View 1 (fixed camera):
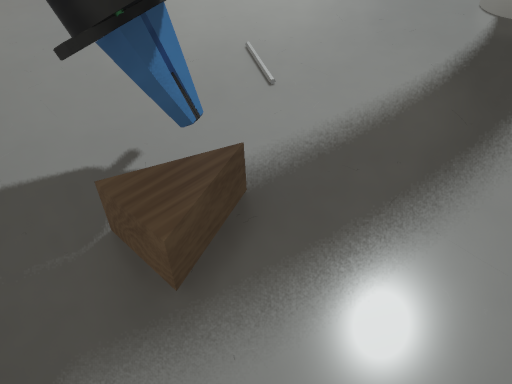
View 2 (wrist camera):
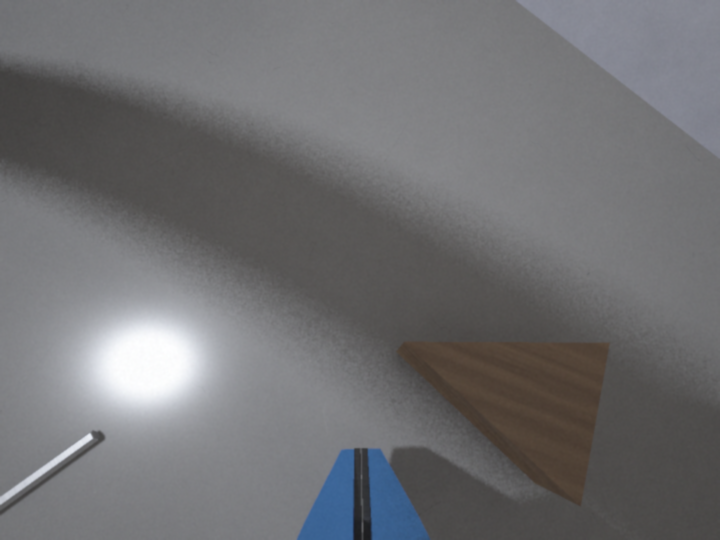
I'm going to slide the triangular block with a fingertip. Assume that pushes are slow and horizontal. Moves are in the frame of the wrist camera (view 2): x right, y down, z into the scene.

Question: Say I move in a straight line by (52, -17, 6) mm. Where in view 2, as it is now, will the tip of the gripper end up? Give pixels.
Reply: (502, 404)

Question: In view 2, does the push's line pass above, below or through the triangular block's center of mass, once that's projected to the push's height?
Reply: Through it

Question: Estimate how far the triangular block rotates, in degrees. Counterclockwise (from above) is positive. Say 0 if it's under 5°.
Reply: 0

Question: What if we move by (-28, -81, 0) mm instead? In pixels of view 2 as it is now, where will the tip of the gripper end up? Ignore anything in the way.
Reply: (281, 226)
